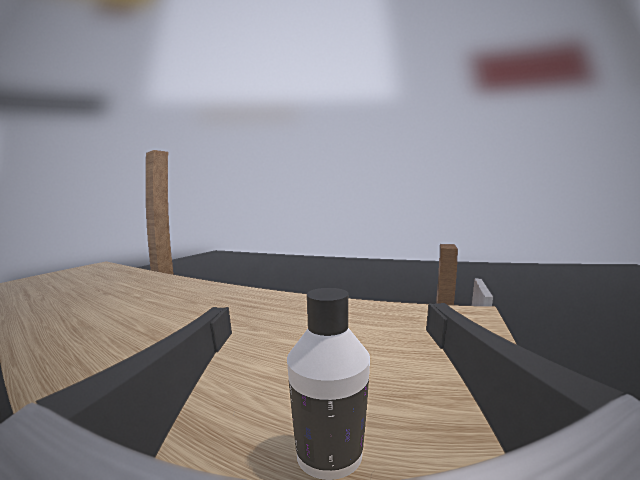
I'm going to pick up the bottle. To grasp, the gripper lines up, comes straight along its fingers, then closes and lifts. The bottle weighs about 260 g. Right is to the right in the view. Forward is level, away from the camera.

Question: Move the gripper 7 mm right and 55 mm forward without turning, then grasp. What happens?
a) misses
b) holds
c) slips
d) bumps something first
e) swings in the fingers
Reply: b

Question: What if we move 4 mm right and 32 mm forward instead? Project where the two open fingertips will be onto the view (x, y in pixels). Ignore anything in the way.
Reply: (251, 300) and (414, 297)

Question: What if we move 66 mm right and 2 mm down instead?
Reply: (356, 324) and (520, 308)

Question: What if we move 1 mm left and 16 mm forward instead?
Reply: (237, 309) and (415, 306)

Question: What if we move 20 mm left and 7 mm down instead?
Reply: (199, 330) and (390, 332)

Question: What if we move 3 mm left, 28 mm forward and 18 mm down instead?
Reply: (242, 328) and (404, 326)

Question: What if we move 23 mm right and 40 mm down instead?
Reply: (279, 383) and (454, 372)

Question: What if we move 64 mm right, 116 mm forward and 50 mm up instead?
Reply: (337, 214) and (445, 213)

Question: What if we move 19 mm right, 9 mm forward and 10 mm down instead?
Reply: (269, 332) and (449, 324)
